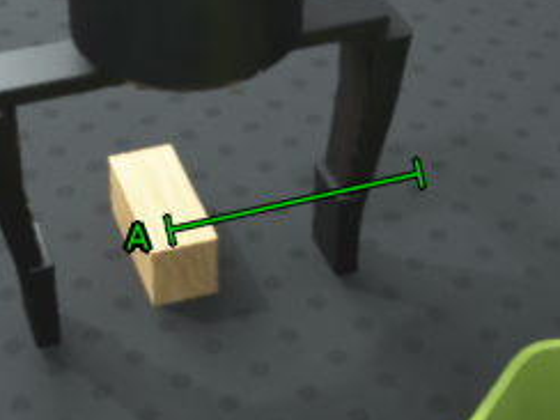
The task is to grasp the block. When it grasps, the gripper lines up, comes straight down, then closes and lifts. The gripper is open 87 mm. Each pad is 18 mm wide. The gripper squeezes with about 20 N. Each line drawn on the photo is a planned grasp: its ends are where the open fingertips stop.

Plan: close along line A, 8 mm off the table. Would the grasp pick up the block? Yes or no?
No
